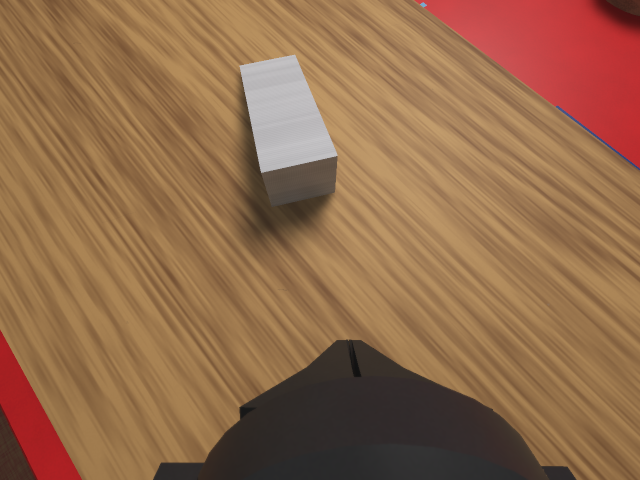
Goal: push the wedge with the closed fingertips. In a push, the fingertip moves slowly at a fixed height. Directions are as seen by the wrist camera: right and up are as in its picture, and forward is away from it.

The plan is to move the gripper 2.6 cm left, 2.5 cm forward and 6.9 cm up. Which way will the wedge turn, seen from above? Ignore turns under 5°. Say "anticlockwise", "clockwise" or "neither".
neither

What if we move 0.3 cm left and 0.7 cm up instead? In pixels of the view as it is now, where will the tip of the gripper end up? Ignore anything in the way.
[339, 331]

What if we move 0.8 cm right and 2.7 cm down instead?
[368, 418]
